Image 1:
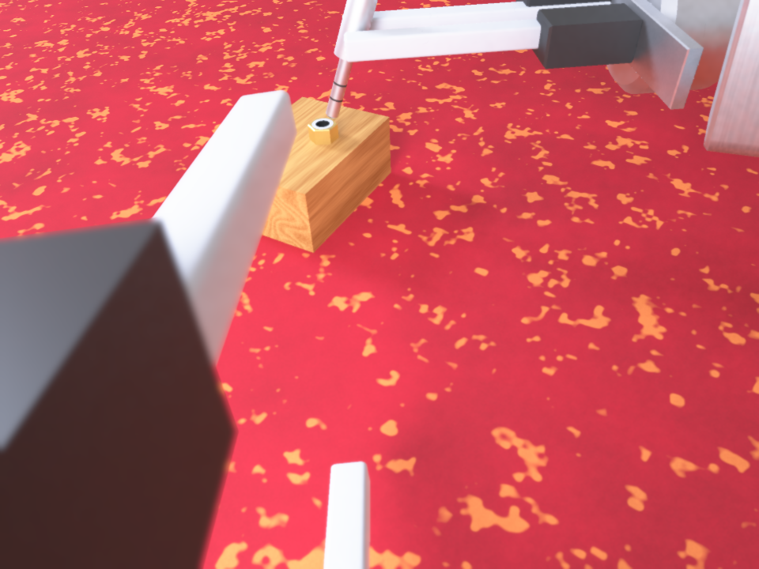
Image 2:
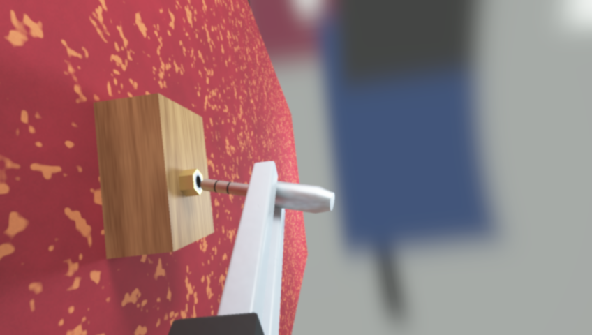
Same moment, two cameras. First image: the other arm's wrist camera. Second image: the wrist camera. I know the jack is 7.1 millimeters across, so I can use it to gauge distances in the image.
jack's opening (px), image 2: (198, 181)
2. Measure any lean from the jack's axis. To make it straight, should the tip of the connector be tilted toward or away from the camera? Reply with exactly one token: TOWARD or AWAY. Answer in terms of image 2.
TOWARD
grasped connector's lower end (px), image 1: (331, 116)
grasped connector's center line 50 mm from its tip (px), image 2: (290, 196)
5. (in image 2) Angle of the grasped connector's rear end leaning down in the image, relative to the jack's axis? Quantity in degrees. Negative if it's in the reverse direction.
12
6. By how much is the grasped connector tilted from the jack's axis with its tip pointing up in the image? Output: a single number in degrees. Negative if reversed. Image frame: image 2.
12
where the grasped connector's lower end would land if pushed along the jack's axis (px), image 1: (332, 123)
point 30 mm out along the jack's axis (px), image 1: (315, 64)
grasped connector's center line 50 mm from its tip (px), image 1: (359, 11)
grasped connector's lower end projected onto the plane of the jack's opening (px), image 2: (195, 185)
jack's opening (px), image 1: (322, 123)
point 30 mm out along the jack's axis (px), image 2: (252, 175)
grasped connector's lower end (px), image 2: (202, 184)
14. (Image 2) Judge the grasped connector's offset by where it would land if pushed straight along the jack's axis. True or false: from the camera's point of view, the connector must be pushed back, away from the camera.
True
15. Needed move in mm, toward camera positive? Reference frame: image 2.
-4.5 mm
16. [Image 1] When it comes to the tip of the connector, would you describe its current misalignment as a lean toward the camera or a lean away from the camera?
Toward
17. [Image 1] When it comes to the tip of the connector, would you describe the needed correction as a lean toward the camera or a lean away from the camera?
Away
